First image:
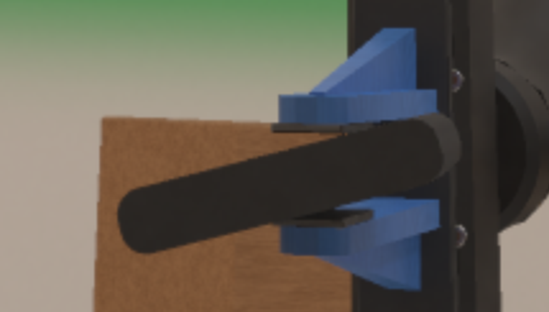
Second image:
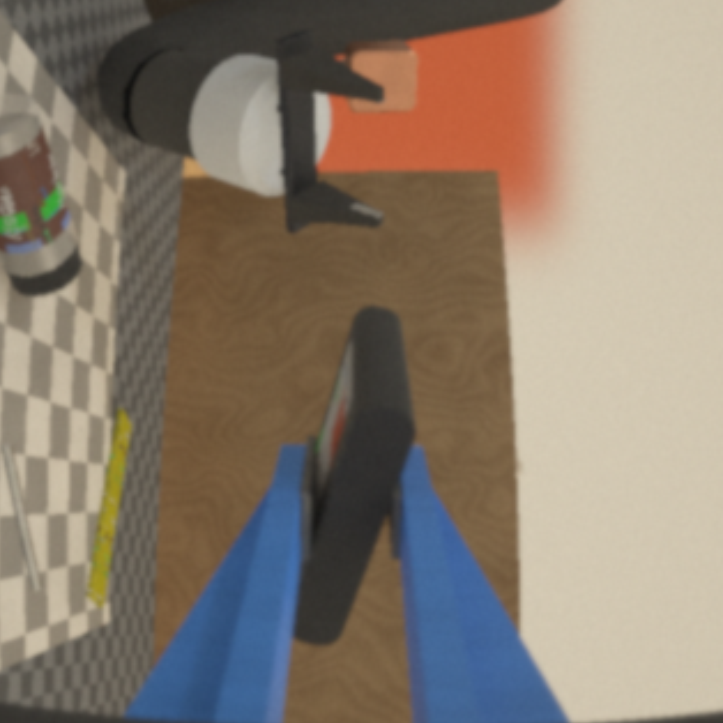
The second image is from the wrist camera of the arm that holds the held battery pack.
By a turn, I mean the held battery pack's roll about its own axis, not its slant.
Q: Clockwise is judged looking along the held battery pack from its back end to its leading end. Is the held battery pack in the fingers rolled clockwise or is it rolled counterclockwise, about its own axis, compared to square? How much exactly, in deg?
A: 15° clockwise
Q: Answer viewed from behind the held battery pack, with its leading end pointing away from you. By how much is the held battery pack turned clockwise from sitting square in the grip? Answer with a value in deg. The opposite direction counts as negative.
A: +15
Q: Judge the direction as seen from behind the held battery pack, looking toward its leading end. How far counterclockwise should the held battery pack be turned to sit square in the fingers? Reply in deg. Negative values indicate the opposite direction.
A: +15
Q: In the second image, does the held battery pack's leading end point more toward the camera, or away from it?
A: Away
